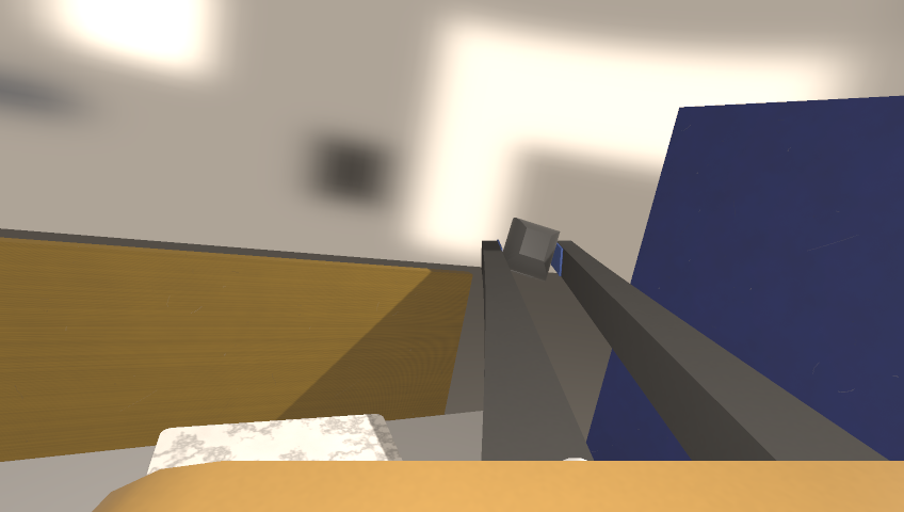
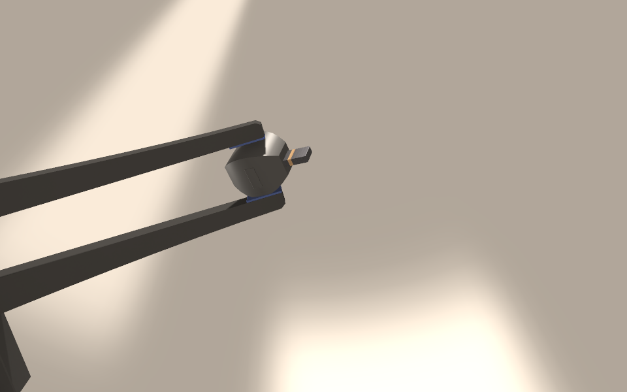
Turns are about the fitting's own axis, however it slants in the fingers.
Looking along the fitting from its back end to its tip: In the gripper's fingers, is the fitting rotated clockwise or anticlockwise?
Clockwise
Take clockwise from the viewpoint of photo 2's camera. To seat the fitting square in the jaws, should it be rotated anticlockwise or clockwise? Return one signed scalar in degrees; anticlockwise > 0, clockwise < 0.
-18
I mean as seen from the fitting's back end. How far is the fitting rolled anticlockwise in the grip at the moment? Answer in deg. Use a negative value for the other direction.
-18
